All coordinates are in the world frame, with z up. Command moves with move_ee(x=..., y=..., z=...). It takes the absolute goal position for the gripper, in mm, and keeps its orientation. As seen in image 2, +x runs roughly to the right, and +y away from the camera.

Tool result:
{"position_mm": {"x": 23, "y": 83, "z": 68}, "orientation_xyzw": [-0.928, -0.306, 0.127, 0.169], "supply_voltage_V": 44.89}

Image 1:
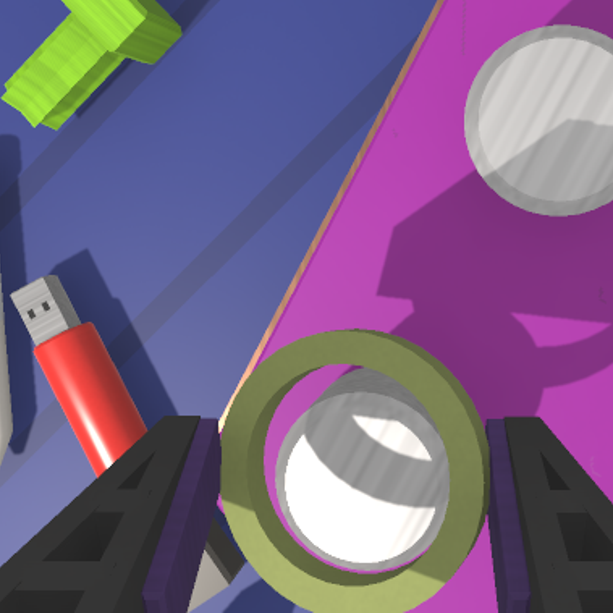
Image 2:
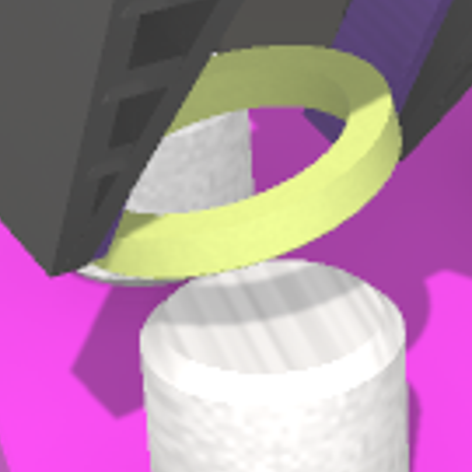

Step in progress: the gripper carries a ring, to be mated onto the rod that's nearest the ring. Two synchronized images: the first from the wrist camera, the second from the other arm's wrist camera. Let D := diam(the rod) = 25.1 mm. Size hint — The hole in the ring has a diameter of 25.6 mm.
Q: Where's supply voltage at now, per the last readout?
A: 44.89 V
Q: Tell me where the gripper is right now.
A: {"x": 23, "y": 83, "z": 68}
